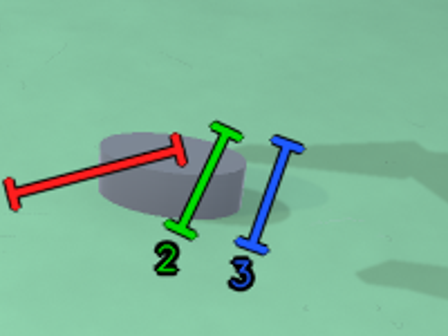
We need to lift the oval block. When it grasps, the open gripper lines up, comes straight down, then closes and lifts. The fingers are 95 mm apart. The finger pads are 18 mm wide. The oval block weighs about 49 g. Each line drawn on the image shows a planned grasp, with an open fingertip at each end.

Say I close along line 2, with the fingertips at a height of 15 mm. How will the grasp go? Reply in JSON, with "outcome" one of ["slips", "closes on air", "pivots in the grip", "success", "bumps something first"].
{"outcome": "success"}
